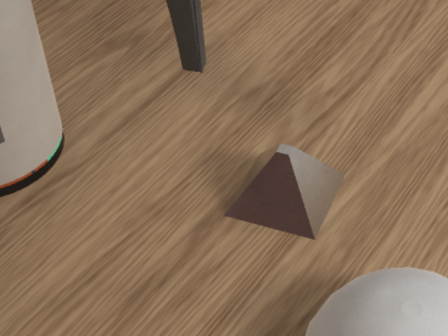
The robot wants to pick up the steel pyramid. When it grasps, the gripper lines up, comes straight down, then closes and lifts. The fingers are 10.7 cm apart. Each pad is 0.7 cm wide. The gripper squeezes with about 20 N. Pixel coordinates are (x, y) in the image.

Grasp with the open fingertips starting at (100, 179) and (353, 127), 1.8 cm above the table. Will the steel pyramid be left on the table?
Yes.
